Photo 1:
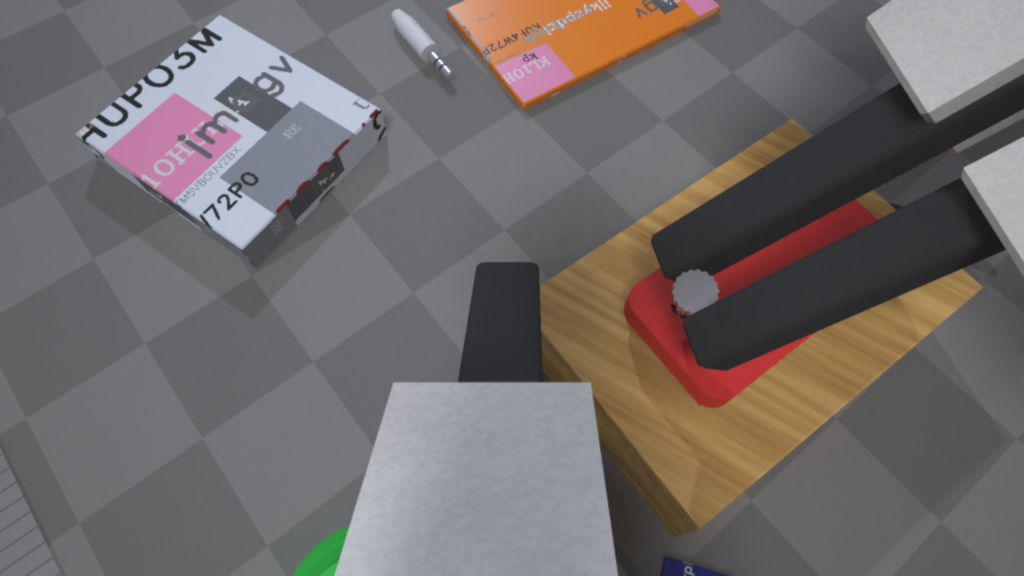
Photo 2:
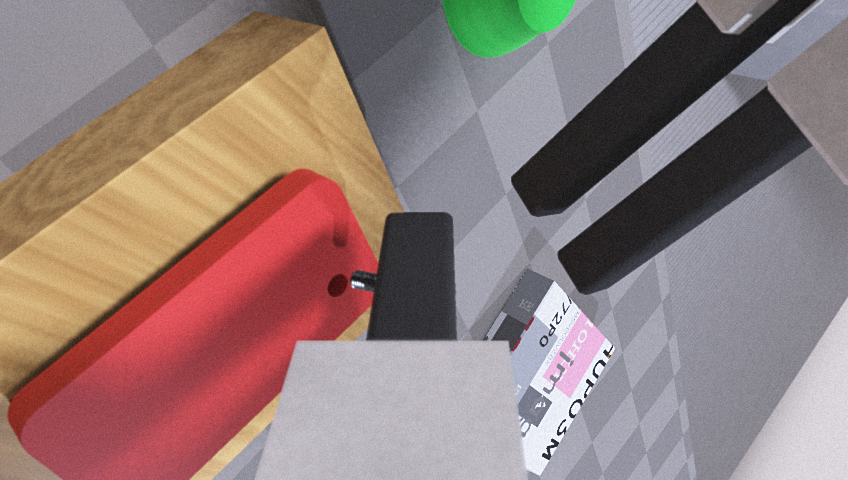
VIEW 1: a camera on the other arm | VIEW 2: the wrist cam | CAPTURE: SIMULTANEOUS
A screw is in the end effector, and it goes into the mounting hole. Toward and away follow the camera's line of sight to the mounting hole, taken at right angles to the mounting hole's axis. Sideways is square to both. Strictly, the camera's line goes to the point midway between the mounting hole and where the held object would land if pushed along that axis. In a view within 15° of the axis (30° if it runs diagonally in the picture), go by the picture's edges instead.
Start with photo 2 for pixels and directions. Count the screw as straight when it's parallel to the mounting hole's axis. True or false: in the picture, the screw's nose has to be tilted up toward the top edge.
True
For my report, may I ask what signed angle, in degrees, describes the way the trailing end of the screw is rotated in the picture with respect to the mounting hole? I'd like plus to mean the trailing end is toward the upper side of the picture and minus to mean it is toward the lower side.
+15°
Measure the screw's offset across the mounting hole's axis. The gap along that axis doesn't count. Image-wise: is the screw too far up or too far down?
Too far up
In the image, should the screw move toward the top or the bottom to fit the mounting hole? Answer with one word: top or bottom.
bottom
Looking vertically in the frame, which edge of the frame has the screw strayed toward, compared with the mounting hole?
The top edge
